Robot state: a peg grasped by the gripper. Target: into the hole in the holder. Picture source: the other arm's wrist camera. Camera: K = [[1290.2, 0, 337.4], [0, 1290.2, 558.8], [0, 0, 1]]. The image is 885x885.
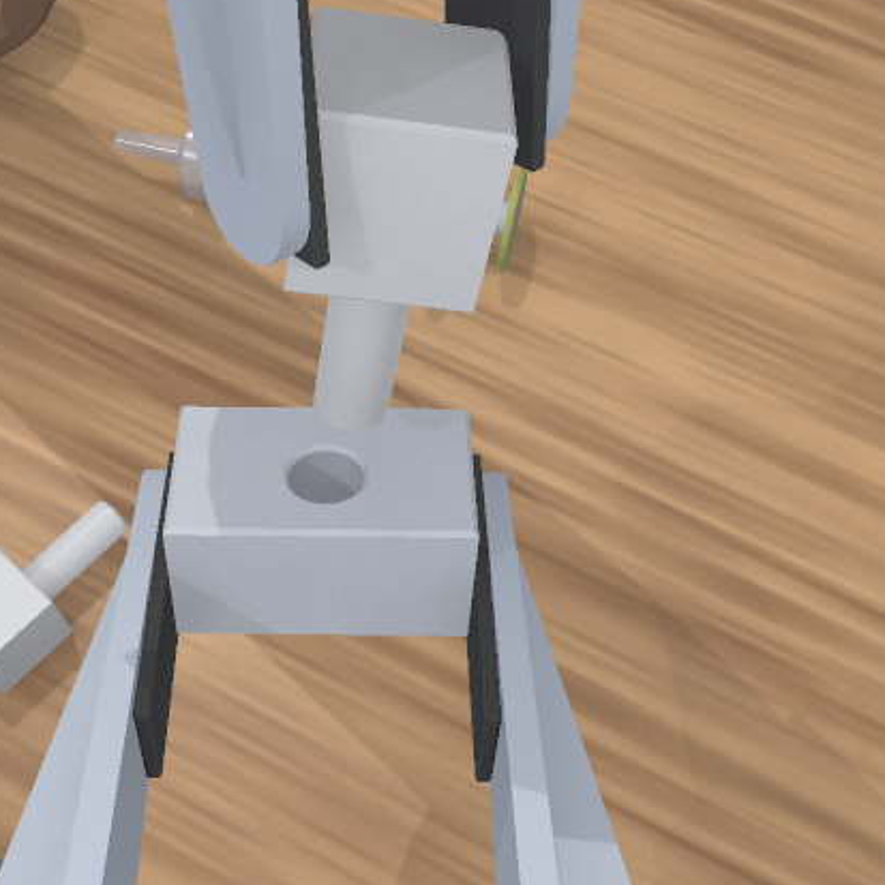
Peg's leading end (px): (349, 408)
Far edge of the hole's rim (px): (326, 447)
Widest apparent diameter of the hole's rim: 75 px
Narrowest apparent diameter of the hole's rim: 52 px
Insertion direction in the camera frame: [0.00, 0.67, 0.74]
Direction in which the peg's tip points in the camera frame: [-0.12, 0.63, 0.77]
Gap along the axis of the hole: 7 mm
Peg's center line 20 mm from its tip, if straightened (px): (351, 247)
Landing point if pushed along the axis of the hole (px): (349, 454)

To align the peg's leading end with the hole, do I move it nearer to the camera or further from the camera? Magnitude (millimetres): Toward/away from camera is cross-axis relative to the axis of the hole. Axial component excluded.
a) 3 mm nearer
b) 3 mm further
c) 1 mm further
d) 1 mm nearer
a

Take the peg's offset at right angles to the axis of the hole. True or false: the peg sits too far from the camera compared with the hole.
True

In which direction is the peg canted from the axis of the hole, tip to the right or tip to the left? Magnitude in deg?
7 degrees left

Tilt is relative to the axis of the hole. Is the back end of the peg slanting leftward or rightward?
It slants rightward.

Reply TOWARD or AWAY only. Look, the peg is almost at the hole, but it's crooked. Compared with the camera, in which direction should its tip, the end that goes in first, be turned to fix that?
TOWARD

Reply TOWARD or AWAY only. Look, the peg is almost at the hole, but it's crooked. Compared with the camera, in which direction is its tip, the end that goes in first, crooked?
AWAY
